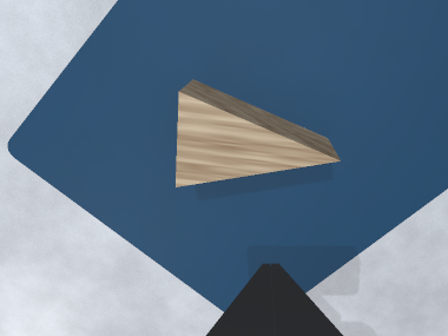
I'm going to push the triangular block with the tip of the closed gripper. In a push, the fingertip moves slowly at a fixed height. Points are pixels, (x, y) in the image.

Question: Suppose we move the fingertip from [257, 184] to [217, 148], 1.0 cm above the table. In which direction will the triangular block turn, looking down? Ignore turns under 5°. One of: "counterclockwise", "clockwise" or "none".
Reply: clockwise
